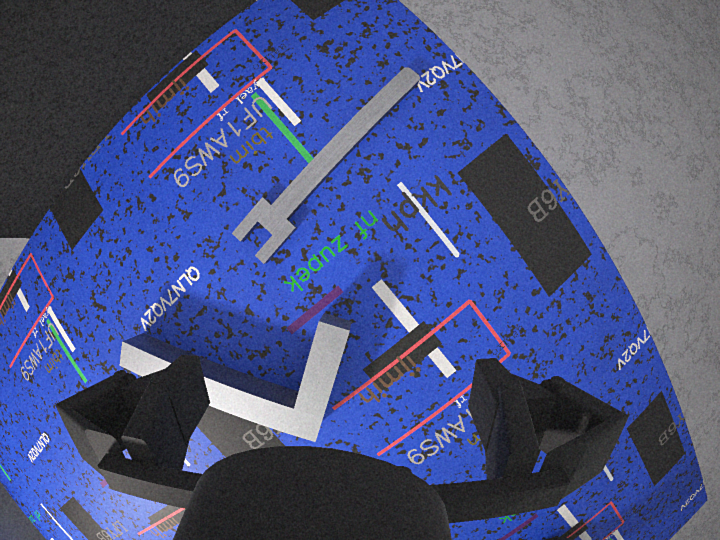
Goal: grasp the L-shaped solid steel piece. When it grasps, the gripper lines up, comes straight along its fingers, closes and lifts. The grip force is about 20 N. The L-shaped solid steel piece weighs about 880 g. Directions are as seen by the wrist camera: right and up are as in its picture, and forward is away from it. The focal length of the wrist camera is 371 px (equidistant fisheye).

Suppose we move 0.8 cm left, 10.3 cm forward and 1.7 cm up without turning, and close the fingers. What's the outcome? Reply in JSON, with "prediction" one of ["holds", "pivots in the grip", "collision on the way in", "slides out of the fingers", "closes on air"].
{"prediction": "slides out of the fingers"}
